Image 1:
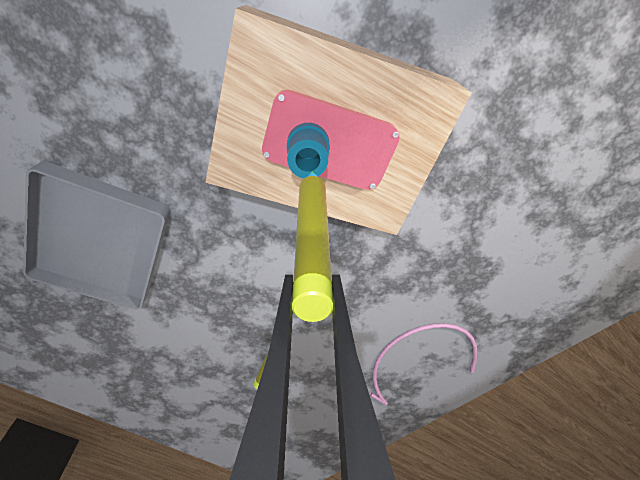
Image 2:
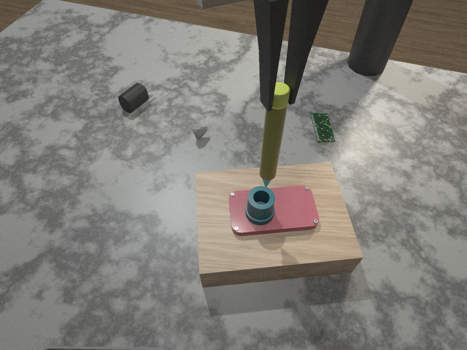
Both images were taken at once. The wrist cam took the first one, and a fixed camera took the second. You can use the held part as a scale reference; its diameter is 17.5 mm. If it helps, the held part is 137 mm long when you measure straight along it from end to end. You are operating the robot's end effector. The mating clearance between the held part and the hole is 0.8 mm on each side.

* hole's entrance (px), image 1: (307, 160)
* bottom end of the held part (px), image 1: (312, 172)
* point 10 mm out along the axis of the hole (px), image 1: (307, 165)
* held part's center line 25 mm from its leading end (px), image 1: (312, 188)
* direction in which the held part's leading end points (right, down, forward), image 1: [0.00, -0.56, 0.83]
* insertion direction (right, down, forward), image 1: [0.00, -0.56, 0.83]
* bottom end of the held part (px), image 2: (265, 186)
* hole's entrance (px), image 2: (261, 197)
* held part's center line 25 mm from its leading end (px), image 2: (267, 173)
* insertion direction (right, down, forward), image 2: [-0.01, 0.59, 0.80]
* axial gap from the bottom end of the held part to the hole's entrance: 21.6 mm
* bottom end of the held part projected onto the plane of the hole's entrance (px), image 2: (264, 196)
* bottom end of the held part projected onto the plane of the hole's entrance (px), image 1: (312, 161)
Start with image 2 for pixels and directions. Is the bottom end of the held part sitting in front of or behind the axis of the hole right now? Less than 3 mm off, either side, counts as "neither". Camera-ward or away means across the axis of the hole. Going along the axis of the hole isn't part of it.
neither
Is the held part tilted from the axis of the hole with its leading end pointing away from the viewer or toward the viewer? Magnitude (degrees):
0 deg
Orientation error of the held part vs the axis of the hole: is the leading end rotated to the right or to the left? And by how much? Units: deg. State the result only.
0 deg
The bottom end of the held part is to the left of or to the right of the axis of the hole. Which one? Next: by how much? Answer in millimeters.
right, 3.4 mm
